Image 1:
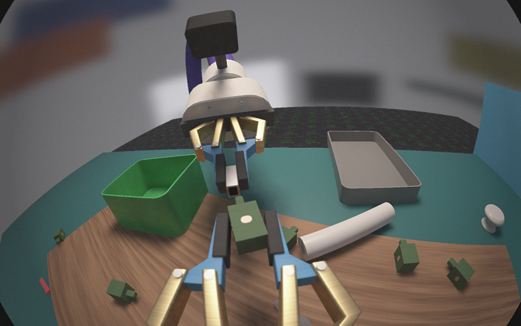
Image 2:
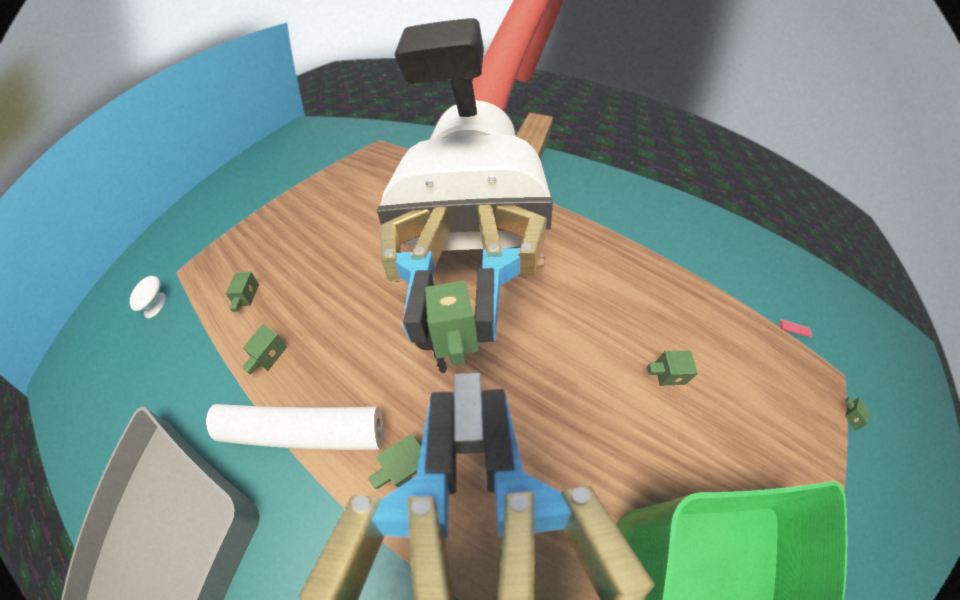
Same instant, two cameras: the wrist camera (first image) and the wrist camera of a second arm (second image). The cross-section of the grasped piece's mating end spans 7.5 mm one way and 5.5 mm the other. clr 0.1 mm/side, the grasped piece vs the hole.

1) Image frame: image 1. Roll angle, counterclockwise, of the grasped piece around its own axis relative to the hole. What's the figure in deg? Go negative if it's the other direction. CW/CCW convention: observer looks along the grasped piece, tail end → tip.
-3
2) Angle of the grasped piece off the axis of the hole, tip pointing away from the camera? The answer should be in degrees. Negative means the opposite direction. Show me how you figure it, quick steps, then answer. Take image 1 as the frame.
Tip at [238, 199]
30 mm back along its center line: [250, 238]
If it were straight, that would be at [243, 237]
The difference has a component of 2.6 px away from the camera
At about 0.95 px/mm, that's 2.6 / 0.95 = 2.7 mm
Its tail end leans asin(2.7 / 30) = 5° that way, so its tip points towards the camera
Final answer: -5
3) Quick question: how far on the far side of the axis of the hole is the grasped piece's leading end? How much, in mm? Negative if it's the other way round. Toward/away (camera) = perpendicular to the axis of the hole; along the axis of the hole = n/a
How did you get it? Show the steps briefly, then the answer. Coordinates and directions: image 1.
Image 1: tip at [238, 199], hole at [233, 191]
Image 2: tip at [457, 359], hole at [467, 382]
Let g be the gap along the axis, d the offset away from image 1's camera, and s the offset to the right in image 1
s ≈ 3.2 mm
In image 1 it looks 5.5 mm out along the axis: 0.68 g + 0.74 d - 0.01 s = 5.5
In image 2 it looks 8.4 mm out along the axis: 0.84 g - 0.54 d - 0.06 s = 8.4
Solving: g = 9.5 mm, d = -1.2 mm
Final answer: -1.2
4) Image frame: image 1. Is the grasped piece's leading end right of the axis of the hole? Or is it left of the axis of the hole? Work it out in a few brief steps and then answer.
Tip at [238, 199], hole at [233, 191]
Gap along the axis ≈ 9.4 mm
Pushed straight in, it lands at [237, 189]
Its miss has a component of 4.5 px right
Scale that way ≈ 1.42 px/mm
Offset = 4.5 / 1.42 = 3.2 mm
Final answer: Right
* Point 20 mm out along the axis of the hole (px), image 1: [235, 212]
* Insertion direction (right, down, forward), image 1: [-0.17, -0.55, 0.82]
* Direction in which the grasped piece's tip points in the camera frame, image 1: [-0.29, -0.61, 0.74]
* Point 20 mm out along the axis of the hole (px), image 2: [466, 338]
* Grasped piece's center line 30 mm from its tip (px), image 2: [449, 307]
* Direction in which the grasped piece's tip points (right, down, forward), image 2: [0.16, 0.59, -0.79]
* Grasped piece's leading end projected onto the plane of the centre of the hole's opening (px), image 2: [457, 381]
